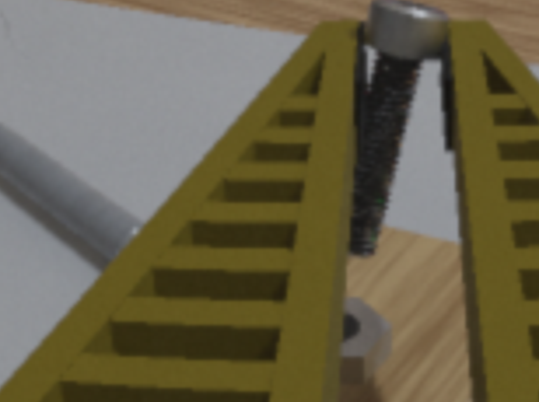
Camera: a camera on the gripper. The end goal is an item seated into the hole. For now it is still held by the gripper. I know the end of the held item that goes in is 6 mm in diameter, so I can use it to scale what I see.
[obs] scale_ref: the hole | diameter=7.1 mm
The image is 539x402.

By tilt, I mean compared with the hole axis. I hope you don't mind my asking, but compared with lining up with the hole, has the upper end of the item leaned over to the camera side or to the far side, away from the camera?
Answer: Far side
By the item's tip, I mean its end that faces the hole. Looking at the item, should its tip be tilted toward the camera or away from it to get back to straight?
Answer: away
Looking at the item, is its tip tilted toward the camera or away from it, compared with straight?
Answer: toward
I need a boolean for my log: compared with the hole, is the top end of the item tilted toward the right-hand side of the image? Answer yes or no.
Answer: yes
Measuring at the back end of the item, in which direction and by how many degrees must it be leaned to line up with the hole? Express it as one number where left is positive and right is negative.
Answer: +15°
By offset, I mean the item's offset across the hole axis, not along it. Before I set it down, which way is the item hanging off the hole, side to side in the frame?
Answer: Right
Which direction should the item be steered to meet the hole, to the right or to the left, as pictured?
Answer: It should be steered to the left.
